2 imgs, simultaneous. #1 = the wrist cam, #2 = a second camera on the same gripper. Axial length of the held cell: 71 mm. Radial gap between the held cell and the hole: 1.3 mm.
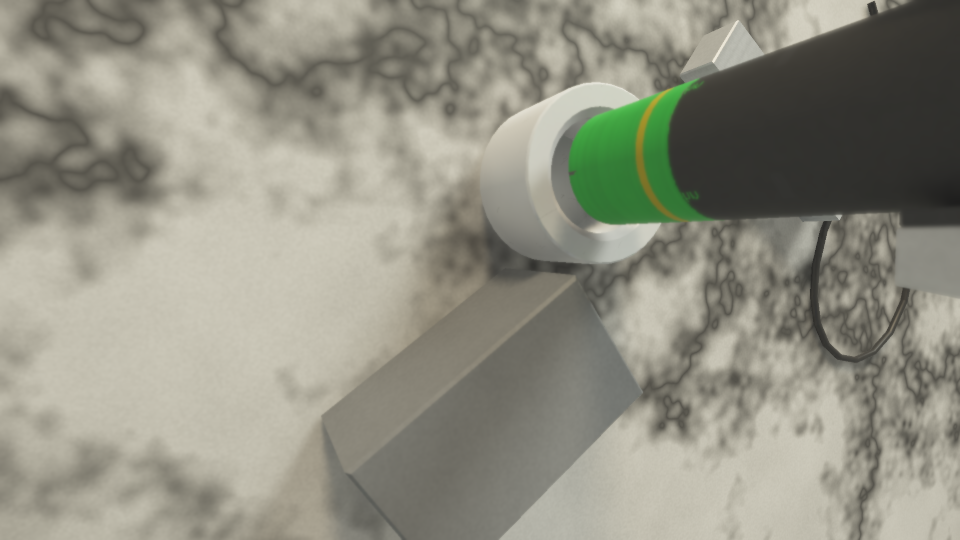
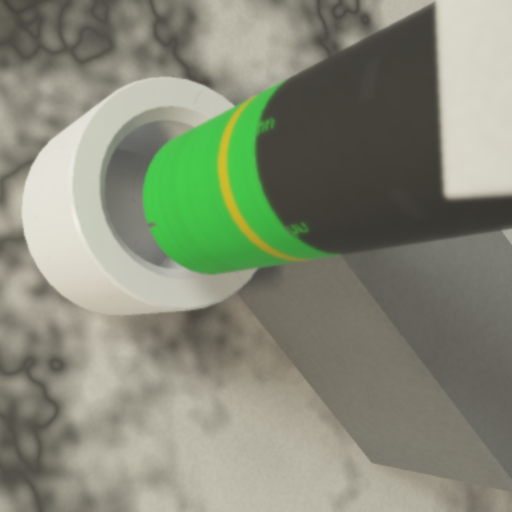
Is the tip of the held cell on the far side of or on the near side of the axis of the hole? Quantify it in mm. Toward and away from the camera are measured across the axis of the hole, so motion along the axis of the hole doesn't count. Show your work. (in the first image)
The first image: tip at (613, 169), hole at (605, 174)
The second image: tip at (206, 202), hole at (179, 191)
Let g be the gap along the axis, d the offset away from the first image's camera, and s the offset downward in the first image
s ≈ -0.6 mm
In the first image it looks 1.7 mm out along the axis: 0.62 g + 0.78 d = 1.7
In the second image it looks 2.9 mm across the axis (down is positive): -1.0 d + 0.04 s = 2.9
Solving: g = 6.4 mm, d = -2.9 mm
Final answer: 2.9 mm to the near side
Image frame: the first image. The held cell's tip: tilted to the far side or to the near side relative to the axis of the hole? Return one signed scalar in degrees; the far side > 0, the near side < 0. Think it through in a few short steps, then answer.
Tip at (613, 169)
50 mm back along its center line: (939, 105)
If it were straight, that would be at (939, 105)
The difference has a component of 0.0 px to the far side
At about 5.49 px/mm, that's 0.0 / 5.49 = 0.0 mm
Its back end leans asin(0.0 / 50) = 0° that way
Final answer: 0
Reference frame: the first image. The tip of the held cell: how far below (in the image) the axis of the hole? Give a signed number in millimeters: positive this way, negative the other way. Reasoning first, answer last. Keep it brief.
Tip at (613, 169), hole at (605, 174)
Gap along the axis ≈ 6.4 mm
Pushed straight in, it lands at (592, 173)
Its miss has a component of 3.0 px toward the top of the picture
Scale that way ≈ 5.02 px/mm
Offset = 3.0 / 5.02 = 0.6 mm
Final answer: -0.6
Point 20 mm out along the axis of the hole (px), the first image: (681, 159)
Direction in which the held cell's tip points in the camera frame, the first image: [-0.41, -0.05, 0.91]
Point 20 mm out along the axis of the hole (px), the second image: (266, 158)
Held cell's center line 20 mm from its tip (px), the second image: (307, 169)
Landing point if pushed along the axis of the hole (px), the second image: (181, 210)
